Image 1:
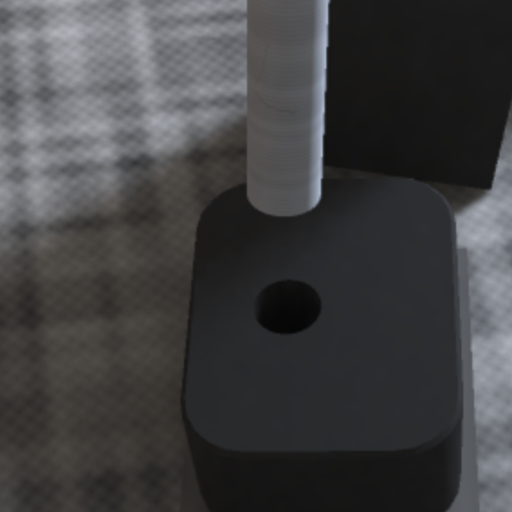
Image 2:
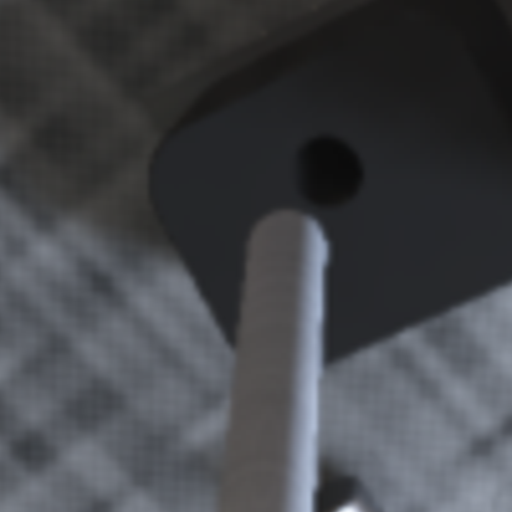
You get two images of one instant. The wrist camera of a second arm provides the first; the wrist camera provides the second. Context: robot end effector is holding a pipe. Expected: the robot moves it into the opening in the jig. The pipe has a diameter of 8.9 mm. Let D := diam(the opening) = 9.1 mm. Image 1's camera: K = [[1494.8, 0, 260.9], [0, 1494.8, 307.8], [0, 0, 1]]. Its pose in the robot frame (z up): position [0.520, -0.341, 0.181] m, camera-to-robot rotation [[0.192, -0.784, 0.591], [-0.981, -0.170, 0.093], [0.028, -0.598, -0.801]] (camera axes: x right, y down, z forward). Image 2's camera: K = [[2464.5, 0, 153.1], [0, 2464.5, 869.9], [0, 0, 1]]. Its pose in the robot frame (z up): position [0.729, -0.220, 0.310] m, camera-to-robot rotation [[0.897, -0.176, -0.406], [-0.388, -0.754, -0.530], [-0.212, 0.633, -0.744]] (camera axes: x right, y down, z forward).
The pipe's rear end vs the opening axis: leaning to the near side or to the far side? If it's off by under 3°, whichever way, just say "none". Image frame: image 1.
Far side
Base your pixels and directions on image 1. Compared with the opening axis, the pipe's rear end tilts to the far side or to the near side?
Far side
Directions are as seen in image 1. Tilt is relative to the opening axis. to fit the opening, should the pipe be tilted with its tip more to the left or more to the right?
right
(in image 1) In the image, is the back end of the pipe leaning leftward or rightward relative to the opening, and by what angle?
Rightward, 6°
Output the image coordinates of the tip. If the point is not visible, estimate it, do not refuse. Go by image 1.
[283, 193]
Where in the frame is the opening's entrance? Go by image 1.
[287, 306]
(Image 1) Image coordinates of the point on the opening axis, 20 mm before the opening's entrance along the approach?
[275, 209]
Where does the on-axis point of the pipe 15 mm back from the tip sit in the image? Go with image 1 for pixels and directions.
[285, 89]
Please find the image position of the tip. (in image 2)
[286, 247]
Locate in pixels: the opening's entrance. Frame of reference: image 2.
[327, 172]
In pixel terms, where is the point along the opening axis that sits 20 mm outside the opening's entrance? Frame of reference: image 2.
[290, 226]
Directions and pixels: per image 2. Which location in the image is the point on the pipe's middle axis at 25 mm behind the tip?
[280, 324]
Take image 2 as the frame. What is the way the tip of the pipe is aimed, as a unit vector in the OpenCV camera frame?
[0.07, -0.55, 0.83]
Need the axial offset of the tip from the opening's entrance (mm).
23.3 mm
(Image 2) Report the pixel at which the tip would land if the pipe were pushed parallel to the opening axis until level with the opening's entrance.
[329, 183]
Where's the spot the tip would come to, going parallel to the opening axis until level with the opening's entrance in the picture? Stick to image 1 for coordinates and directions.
[297, 308]
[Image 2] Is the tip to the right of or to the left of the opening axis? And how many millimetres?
Right, 0.3 mm
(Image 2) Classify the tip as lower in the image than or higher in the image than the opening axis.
Lower
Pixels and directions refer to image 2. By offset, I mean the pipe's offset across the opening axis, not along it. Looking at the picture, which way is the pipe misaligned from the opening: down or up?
Down
